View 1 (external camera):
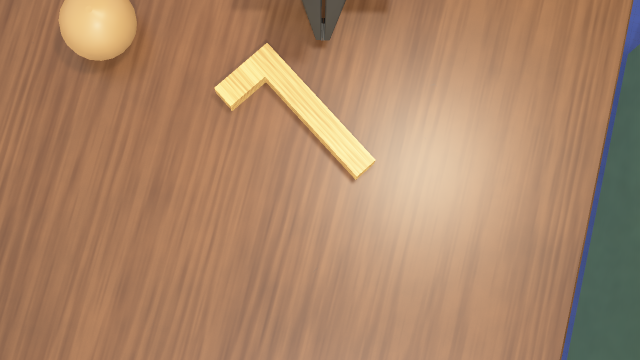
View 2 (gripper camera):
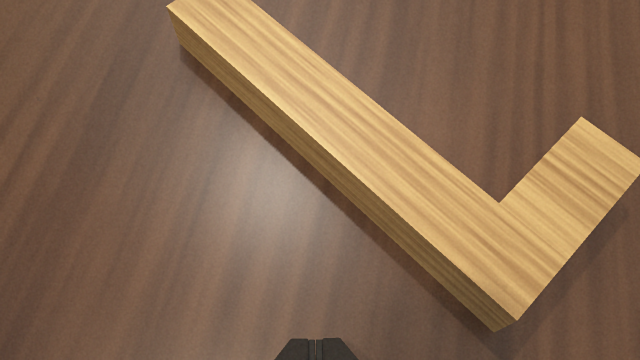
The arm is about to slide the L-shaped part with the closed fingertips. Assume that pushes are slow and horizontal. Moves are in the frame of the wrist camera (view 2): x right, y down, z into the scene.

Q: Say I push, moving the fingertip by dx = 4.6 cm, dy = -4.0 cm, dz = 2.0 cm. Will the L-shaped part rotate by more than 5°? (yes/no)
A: yes
